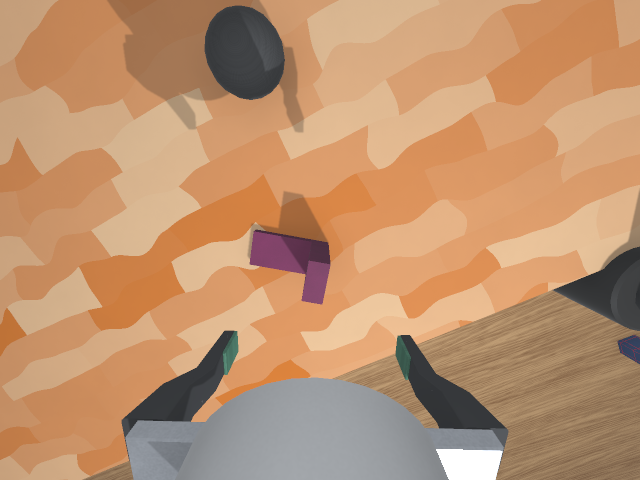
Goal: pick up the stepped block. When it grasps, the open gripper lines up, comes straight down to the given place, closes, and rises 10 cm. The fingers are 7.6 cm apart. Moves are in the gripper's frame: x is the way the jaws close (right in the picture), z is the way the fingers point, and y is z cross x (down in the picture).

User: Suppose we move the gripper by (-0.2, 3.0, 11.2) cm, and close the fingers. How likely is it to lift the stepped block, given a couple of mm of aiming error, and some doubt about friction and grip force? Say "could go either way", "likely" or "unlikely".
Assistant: could go either way
